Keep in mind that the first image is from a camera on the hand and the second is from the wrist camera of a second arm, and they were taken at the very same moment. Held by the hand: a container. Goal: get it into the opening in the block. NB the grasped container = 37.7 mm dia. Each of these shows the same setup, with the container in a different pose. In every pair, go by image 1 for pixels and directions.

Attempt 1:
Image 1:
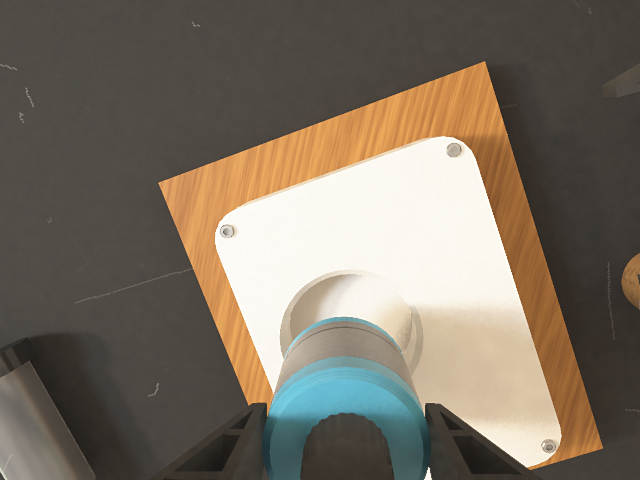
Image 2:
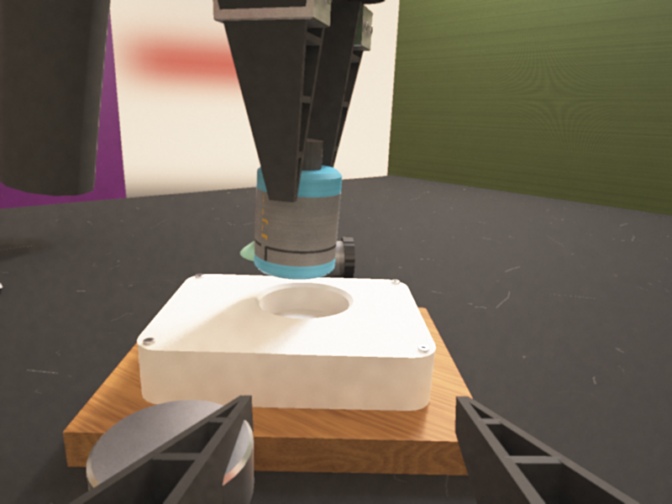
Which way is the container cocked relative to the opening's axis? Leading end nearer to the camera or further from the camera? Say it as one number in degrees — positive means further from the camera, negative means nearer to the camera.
2.7

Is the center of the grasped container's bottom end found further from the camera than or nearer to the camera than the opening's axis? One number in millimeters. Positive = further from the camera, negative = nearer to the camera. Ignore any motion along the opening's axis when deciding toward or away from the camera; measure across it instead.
6.4

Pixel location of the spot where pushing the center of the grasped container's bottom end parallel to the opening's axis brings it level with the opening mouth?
(344, 358)

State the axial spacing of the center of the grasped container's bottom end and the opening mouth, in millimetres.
14.0

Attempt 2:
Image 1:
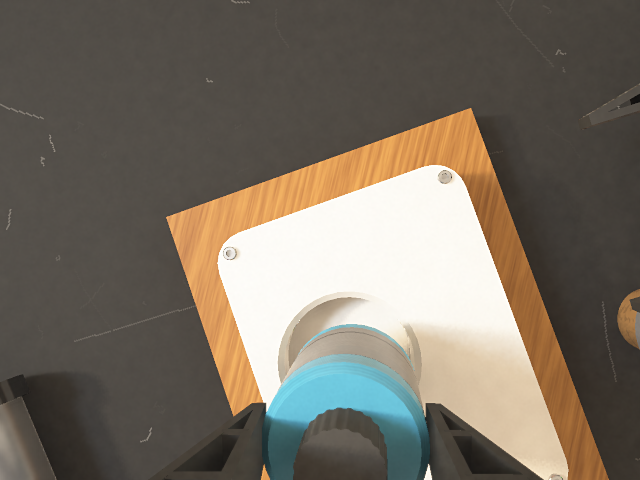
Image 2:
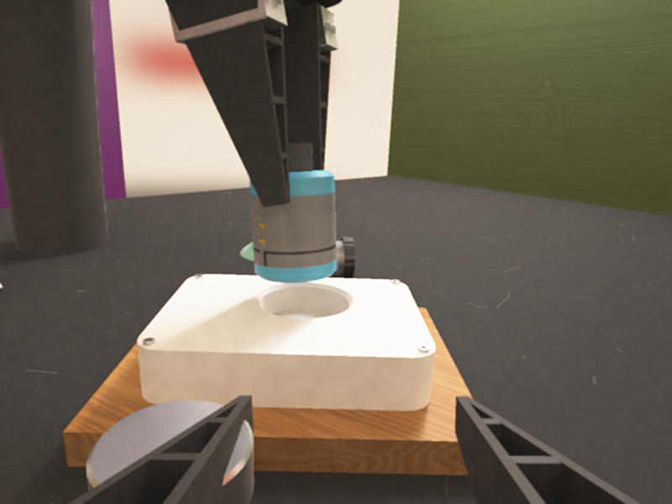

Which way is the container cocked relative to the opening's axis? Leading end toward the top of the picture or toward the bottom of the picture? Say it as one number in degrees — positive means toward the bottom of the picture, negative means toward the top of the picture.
-5.0

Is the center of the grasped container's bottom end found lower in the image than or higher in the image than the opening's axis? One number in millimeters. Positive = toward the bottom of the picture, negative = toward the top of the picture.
4.1

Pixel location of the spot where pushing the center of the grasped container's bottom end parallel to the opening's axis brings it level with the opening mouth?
(352, 376)

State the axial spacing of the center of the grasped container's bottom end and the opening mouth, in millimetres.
12.1

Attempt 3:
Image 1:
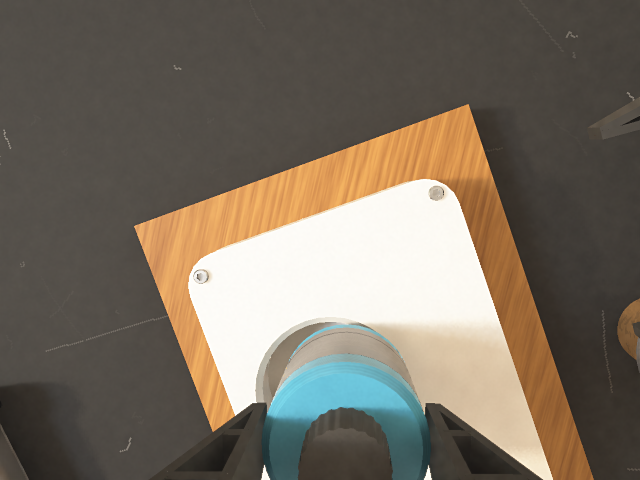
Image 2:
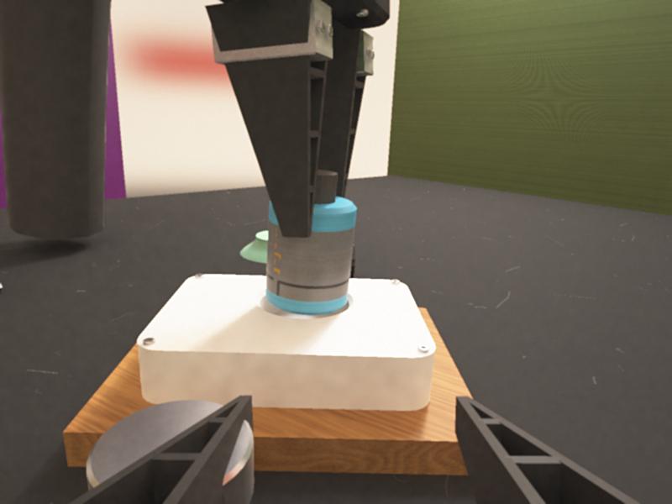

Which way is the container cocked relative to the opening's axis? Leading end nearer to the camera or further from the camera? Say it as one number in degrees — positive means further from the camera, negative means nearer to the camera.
2.6

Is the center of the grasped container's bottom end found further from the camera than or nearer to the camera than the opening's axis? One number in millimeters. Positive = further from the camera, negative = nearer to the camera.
-2.8

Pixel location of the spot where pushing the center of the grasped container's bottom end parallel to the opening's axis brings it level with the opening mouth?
(346, 383)

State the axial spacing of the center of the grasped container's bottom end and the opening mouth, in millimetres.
1.4

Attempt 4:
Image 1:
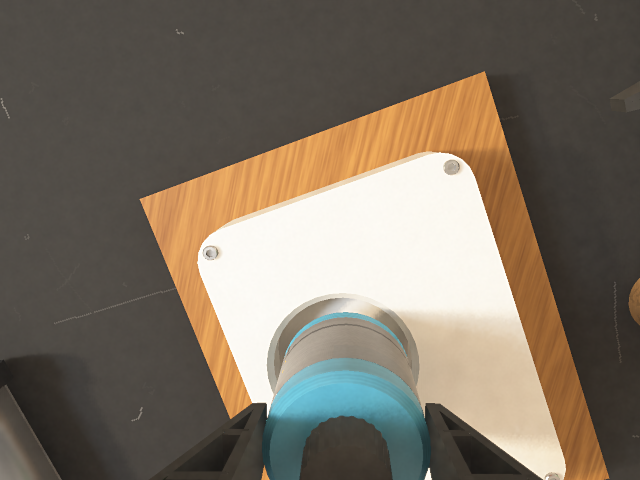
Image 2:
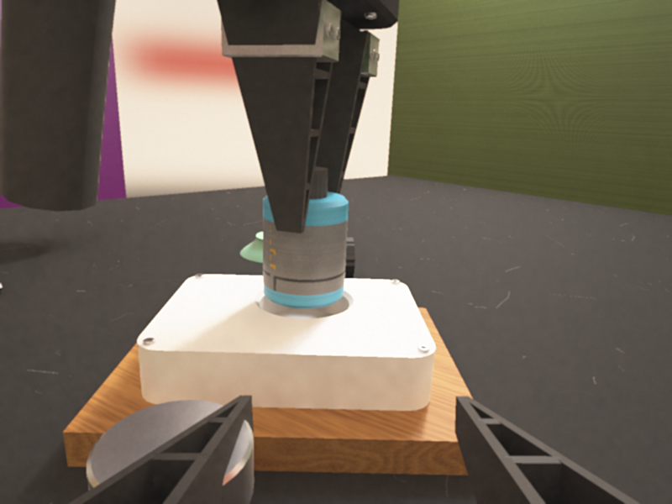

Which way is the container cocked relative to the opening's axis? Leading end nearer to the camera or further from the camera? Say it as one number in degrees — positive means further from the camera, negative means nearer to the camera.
0.0

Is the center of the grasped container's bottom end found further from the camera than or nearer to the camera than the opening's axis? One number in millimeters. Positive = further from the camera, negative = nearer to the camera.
0.2

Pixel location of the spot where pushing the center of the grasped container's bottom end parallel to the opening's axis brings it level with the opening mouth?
(345, 367)

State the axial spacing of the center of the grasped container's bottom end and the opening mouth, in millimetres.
2.2

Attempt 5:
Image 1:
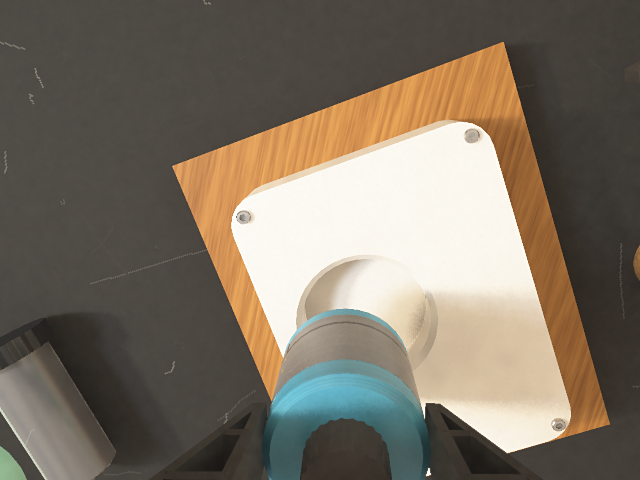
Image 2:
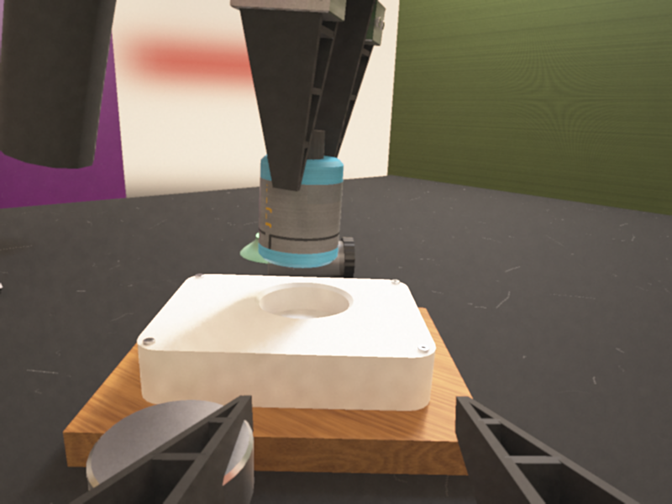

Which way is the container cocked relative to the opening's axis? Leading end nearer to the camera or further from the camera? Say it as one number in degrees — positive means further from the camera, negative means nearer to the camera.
1.7

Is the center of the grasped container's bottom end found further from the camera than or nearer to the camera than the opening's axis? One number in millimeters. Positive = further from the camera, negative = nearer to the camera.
6.2

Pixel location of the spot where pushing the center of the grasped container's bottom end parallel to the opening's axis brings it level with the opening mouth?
(345, 341)

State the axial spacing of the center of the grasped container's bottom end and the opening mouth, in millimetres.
18.0

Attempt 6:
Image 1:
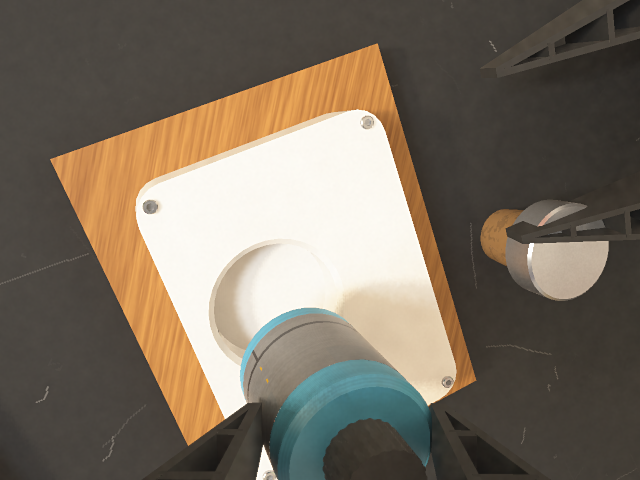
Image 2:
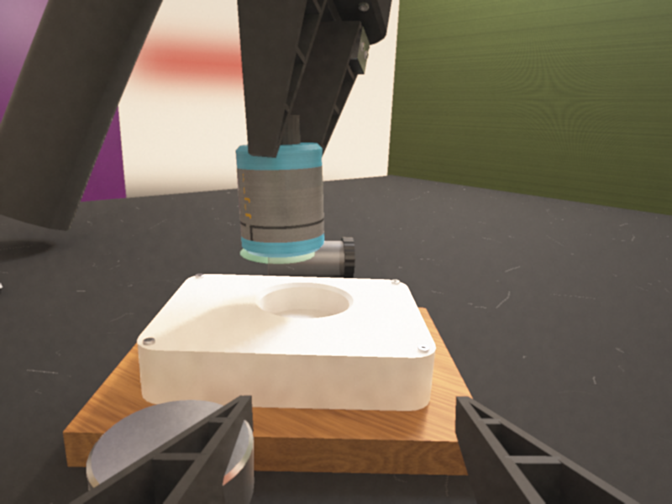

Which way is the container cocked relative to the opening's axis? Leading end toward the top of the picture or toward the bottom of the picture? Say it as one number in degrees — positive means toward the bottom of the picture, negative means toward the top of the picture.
-3.3

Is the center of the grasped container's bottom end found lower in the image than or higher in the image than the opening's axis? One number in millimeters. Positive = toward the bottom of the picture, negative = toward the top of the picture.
10.8

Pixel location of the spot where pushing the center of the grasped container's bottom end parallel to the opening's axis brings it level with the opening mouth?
(281, 338)

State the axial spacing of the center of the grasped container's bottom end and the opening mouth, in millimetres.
23.6
